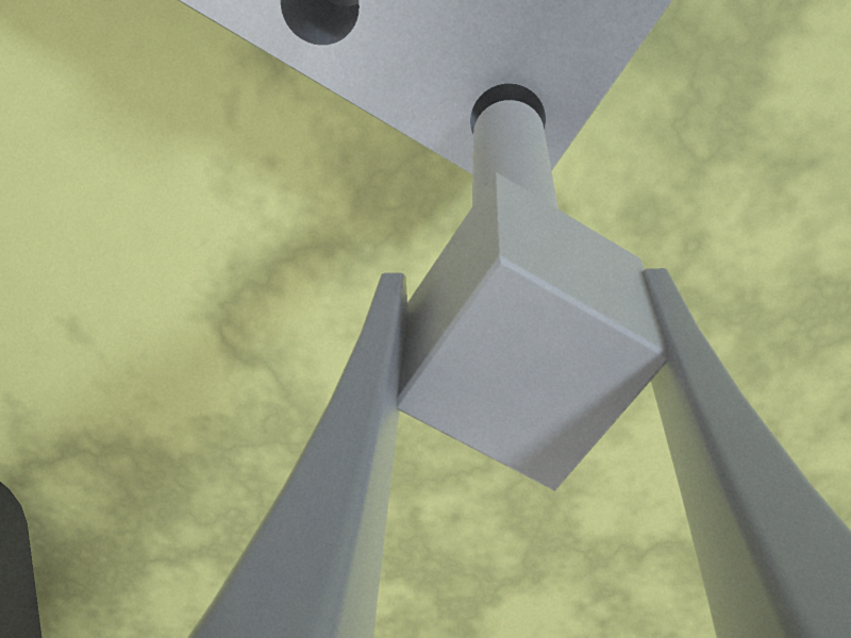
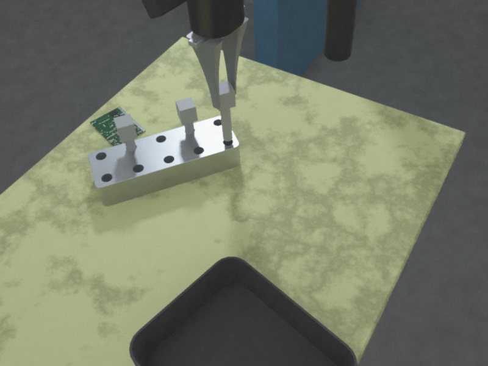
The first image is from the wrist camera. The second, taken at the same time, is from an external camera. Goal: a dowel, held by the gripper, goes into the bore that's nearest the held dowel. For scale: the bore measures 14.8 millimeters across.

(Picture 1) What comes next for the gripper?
It's lined up and straight, so push it straight in.
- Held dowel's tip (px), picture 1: [508, 134]
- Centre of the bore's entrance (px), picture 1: [507, 120]
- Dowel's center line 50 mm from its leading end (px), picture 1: [517, 246]
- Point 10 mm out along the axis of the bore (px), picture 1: [509, 137]
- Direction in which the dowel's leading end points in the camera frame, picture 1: [0.04, -0.48, 0.87]
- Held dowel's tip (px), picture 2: [227, 137]
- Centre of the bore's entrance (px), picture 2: [228, 141]
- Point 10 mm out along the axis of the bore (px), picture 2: [227, 136]
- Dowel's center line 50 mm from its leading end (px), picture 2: [225, 109]
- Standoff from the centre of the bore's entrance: 8 mm
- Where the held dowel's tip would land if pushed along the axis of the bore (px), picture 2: [228, 142]
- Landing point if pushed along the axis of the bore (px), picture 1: [507, 121]
